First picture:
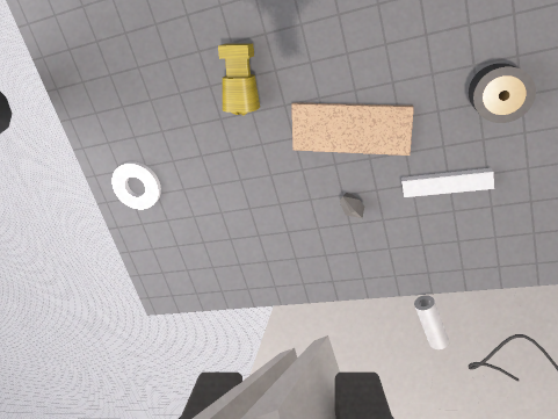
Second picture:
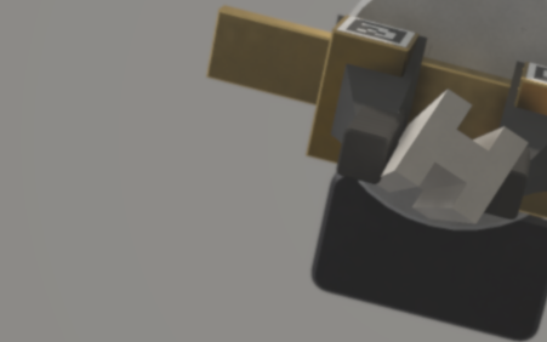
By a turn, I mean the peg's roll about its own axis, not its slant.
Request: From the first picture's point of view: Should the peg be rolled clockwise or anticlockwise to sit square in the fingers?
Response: Clockwise

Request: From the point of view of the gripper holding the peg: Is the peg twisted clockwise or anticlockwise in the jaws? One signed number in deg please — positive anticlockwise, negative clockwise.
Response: 18

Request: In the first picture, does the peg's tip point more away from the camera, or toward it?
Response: Away

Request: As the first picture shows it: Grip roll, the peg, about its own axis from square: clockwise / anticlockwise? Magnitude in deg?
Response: Anticlockwise, 18°
